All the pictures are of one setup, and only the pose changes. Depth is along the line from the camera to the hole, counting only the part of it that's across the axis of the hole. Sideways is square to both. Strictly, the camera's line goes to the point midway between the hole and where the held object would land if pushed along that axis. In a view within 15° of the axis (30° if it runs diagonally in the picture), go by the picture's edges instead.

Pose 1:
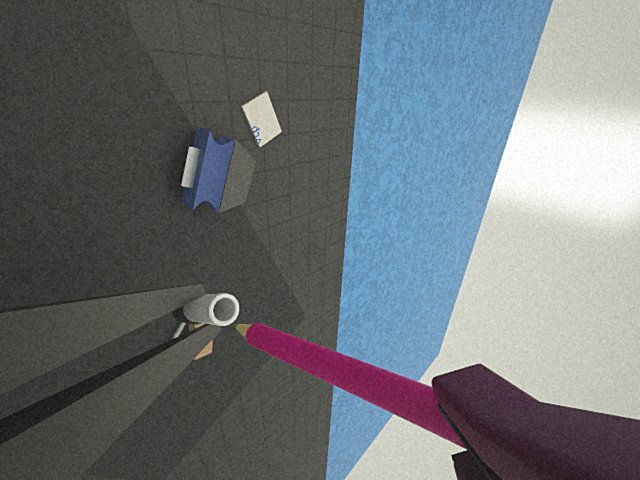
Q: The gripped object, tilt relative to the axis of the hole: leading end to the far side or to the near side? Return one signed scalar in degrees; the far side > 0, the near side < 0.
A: -4

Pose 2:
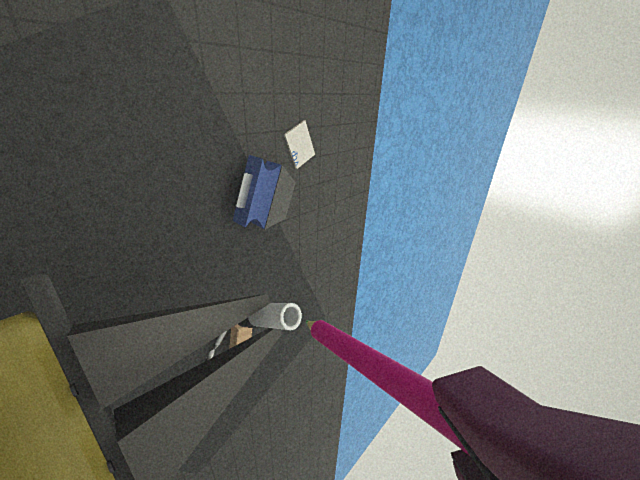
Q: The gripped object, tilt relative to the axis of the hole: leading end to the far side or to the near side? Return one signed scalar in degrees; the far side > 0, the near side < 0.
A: 19

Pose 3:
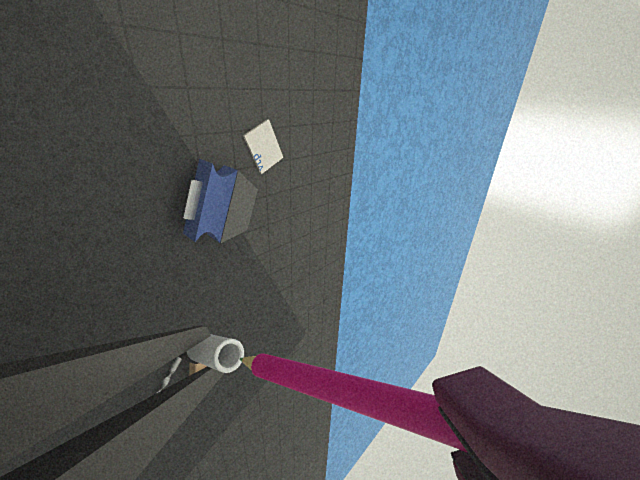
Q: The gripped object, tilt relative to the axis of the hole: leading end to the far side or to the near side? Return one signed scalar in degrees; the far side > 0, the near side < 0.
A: 0

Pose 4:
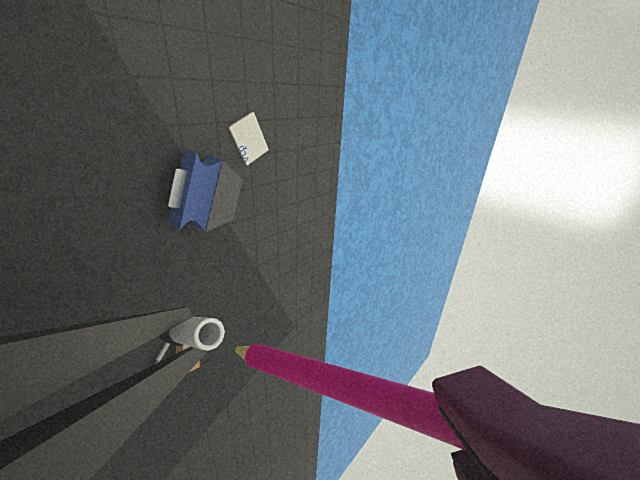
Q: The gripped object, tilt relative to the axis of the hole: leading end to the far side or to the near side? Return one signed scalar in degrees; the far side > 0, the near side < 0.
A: -2

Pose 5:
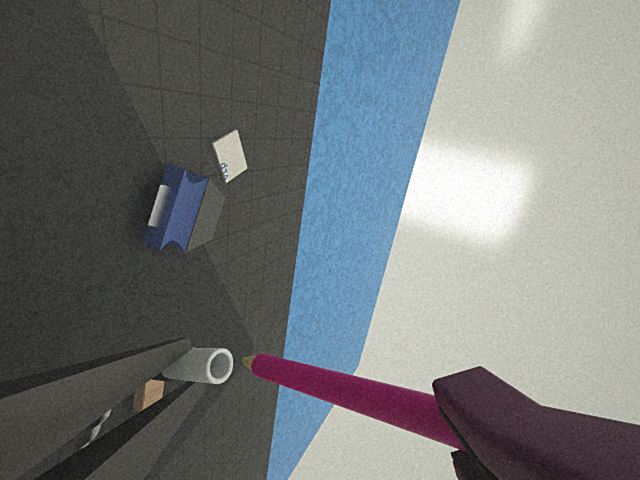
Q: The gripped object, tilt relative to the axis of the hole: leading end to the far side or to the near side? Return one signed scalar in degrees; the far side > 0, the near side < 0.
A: 13

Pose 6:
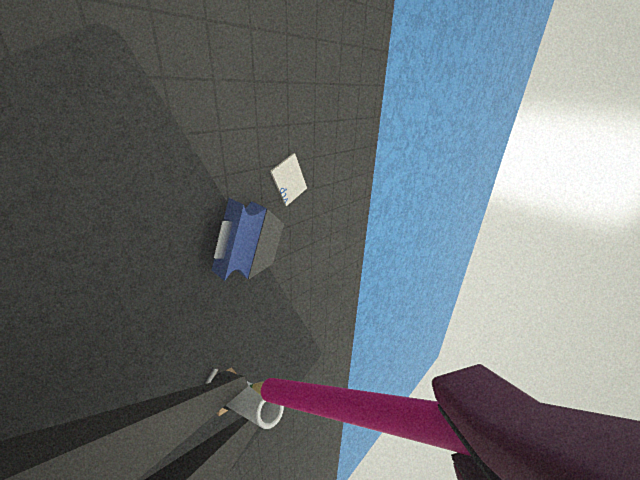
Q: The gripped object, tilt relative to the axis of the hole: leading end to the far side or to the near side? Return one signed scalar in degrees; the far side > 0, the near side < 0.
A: 6

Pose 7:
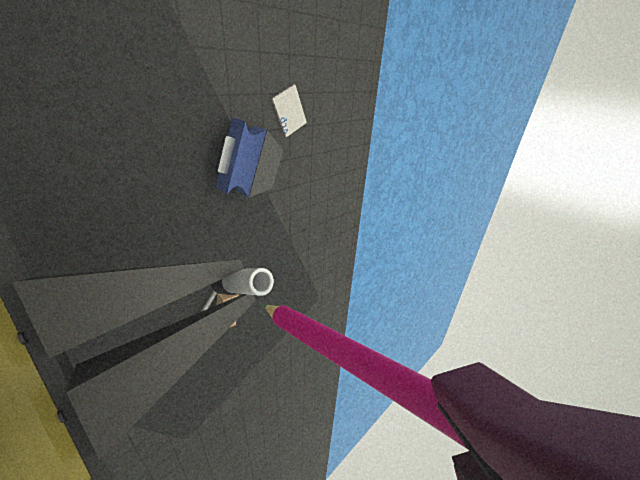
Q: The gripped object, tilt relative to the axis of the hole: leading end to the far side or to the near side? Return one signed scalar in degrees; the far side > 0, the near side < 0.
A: 4

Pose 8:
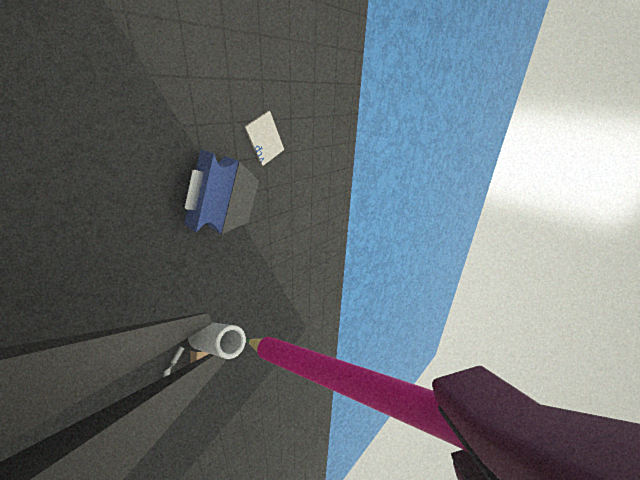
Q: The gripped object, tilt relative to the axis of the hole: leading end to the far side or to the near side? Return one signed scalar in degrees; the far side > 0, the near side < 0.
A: 1
